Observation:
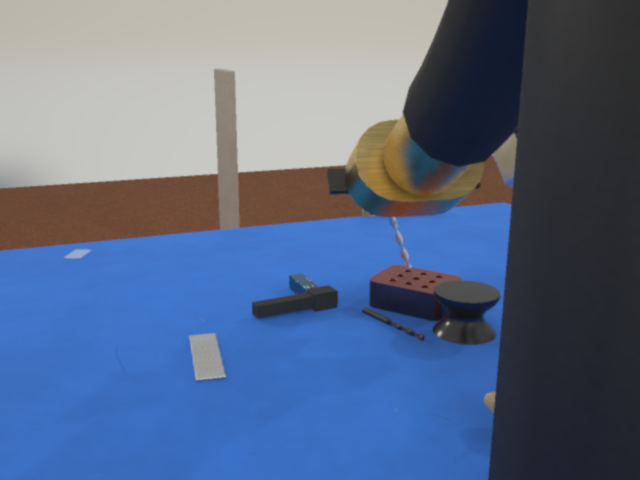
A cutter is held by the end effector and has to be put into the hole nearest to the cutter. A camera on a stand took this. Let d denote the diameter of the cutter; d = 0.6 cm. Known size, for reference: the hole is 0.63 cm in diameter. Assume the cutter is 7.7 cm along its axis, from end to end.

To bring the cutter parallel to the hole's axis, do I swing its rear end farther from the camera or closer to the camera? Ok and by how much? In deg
Farther, 5°
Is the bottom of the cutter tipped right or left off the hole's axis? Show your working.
Bottom at (409, 268)
30 mm back along its center line: (397, 235)
If it were straight, that would be at (410, 233)
The difference has a component of 12.6 px left
At about 1.24 px/mm, that's 12.6 / 1.24 = 10.2 mm
Its rear end leans asin(10.2 / 30) = 20° that way, so its bottom points right
=> Right
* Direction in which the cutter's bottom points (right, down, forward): [0.34, 0.89, 0.30]
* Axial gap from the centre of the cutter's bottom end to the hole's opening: 2.0 mm
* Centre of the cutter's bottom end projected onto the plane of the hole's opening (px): (408, 270)
